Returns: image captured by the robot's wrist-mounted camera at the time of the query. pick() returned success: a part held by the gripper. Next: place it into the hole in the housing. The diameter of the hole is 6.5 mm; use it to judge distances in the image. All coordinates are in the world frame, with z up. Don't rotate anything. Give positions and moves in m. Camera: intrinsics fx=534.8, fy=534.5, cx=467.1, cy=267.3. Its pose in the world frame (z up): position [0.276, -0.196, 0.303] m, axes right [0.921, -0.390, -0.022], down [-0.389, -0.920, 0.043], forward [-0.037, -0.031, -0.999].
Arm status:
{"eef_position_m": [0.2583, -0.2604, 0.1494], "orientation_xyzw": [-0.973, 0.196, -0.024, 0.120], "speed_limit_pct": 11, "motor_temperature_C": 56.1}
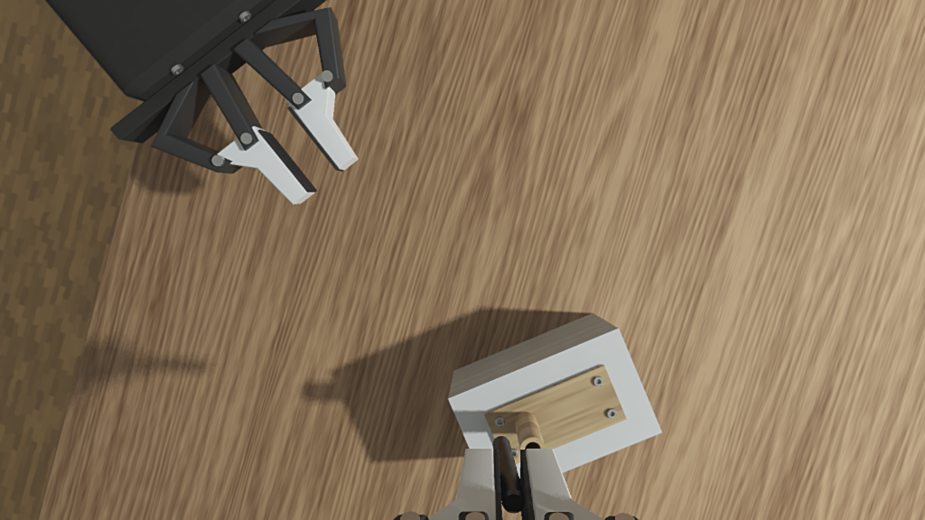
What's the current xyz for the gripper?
[0.2583, -0.2604, 0.1494]
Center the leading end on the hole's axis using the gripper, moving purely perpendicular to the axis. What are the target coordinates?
[0.2662, -0.2773, 0.1494]
